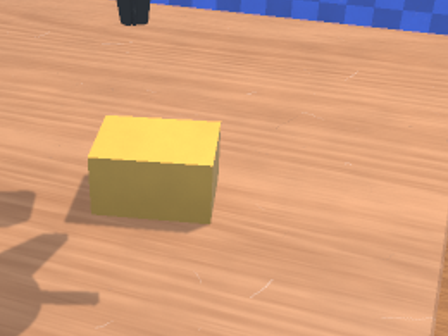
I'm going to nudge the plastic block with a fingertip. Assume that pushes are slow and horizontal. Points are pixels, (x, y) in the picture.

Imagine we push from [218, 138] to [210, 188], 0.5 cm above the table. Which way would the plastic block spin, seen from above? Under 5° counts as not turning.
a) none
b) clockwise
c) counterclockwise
b

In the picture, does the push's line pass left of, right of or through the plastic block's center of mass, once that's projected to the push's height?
Right of it

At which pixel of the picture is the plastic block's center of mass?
[156, 167]

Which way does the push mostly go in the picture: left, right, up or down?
down
